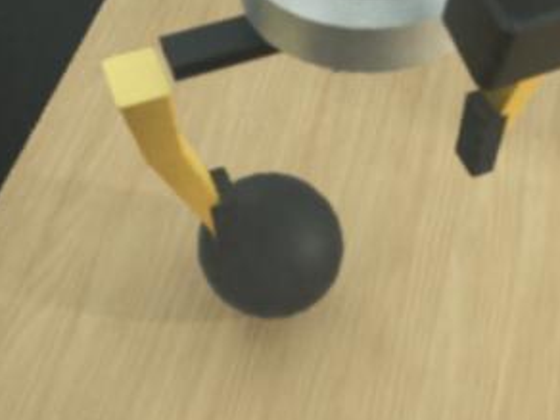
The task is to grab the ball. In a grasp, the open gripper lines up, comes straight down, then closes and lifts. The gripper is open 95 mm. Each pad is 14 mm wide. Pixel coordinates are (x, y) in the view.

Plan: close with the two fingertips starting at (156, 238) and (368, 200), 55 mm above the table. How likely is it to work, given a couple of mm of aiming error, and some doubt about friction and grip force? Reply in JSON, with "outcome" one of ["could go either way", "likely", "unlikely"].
{"outcome": "unlikely"}
